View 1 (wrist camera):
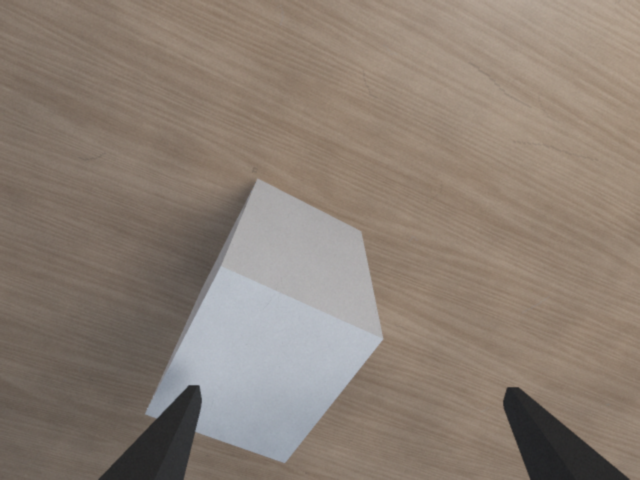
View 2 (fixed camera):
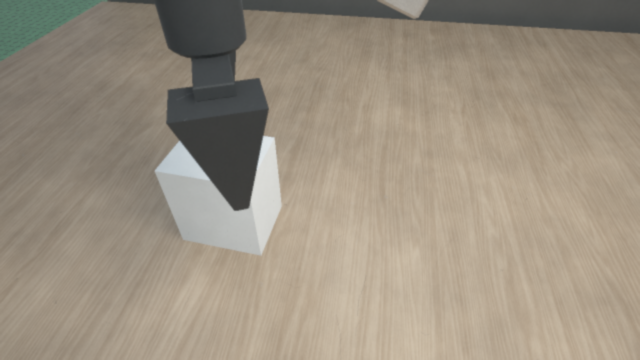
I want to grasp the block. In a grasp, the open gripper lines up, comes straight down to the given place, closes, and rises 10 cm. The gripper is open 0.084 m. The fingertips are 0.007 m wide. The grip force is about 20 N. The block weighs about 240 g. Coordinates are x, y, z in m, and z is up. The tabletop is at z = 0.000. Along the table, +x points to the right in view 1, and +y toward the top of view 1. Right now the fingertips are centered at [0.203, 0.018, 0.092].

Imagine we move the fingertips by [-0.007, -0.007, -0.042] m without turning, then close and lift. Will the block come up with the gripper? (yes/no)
no

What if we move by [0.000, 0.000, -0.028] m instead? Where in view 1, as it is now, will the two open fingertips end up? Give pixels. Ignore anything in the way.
[222, 327] and [471, 328]

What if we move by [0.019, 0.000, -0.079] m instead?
[288, 254] and [477, 255]
